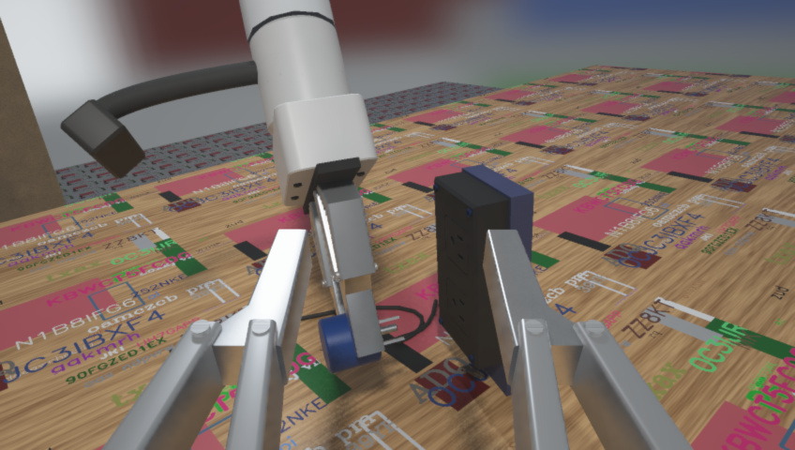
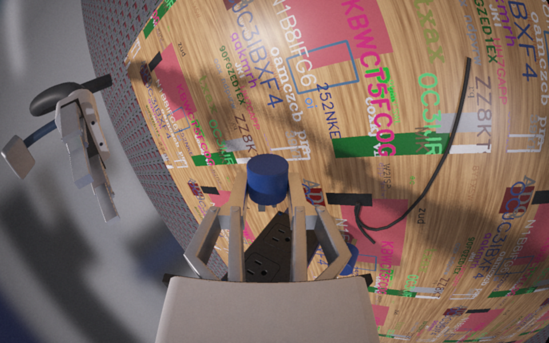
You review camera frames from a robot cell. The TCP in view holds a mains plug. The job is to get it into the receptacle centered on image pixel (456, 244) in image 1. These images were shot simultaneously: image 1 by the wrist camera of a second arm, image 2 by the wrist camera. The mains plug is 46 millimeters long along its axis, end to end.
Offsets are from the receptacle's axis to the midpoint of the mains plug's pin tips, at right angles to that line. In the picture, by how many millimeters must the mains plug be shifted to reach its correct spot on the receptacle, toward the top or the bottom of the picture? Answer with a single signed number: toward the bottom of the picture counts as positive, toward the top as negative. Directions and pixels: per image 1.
-39.9 mm

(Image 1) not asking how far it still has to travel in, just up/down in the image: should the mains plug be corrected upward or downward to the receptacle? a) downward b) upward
b

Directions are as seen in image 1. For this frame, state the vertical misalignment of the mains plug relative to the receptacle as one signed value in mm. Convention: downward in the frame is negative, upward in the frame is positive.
-39.9 mm

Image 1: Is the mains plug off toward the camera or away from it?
away

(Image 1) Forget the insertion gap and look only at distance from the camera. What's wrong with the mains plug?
Too far from the camera.
